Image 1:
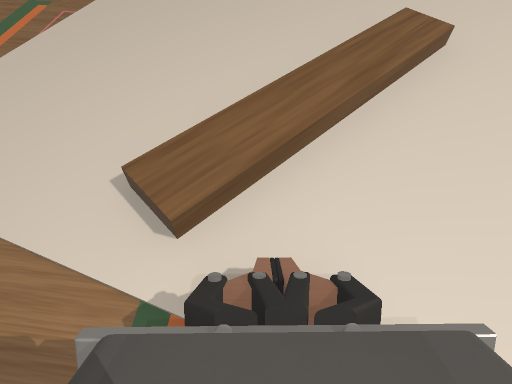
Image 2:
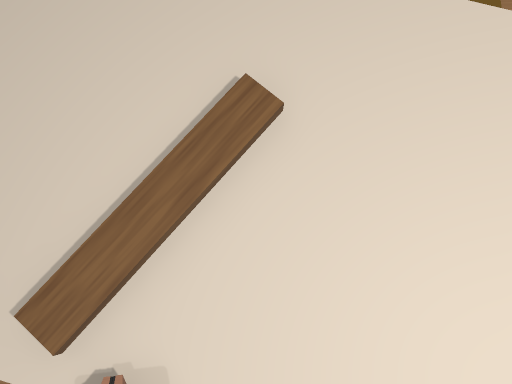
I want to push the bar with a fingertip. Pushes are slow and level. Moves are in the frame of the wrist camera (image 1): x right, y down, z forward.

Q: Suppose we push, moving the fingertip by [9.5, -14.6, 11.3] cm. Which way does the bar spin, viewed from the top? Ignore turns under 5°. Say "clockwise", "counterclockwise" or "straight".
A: counterclockwise

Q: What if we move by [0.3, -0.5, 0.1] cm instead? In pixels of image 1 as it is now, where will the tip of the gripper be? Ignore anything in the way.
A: [281, 272]

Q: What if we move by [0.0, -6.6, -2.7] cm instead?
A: [278, 109]
